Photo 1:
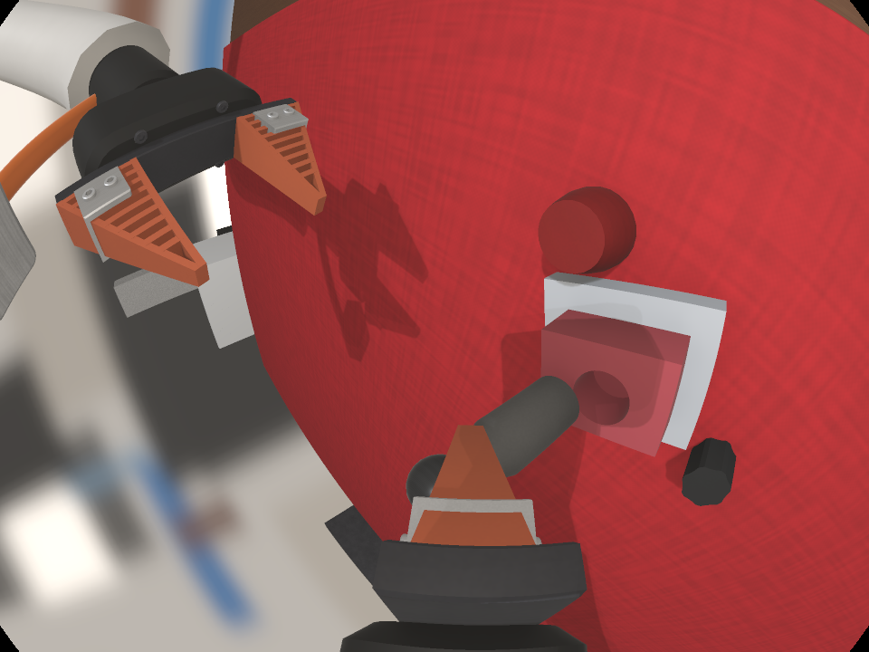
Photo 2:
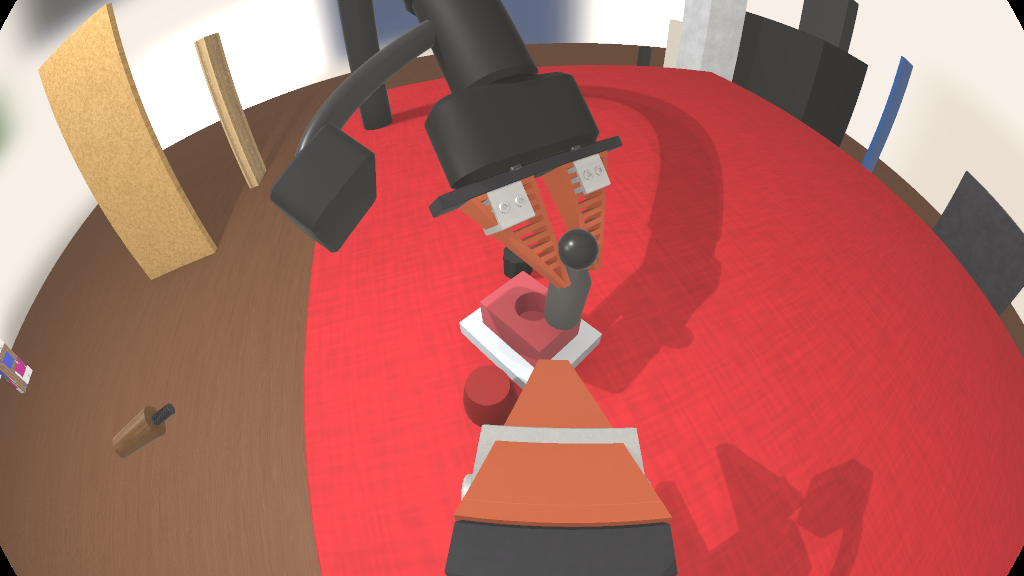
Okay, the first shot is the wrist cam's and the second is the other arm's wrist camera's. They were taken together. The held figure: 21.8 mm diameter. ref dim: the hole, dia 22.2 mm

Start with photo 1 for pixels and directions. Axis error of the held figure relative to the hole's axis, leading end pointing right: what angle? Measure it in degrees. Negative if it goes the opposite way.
5
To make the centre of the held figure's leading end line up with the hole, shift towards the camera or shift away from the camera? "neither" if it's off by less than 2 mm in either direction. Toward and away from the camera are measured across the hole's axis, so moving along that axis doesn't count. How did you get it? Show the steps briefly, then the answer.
Photo 1: leading end at [555, 401], hole at [600, 398]
Photo 2: leading end at [562, 314], hole at [533, 306]
Let g be the gap along the axis, d the offset away from photo 1's camera, and s the offset to the right in photo 1
s ≈ -12.2 mm
In photo 1 it looks 10.8 mm out along the axis: 0.64 g + 0.77 d + 0.06 s = 10.8
In photo 2 it looks 17.4 mm across the axis (right is positive): 0.94 d - 0.34 s = 17.4
Solving: g = 1.1 mm, d = 14.1 mm
=> towards
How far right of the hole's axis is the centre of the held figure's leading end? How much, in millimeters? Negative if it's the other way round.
-12.2
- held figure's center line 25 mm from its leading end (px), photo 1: [513, 435]
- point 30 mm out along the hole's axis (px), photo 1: [558, 452]
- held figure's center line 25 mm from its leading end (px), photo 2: [568, 289]
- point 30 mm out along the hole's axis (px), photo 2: [534, 271]
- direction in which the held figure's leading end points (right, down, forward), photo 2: [-0.02, 0.60, 0.80]
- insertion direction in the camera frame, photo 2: [0.03, 0.66, 0.75]
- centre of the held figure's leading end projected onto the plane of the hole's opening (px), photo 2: [562, 315]
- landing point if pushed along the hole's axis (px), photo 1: [557, 399]
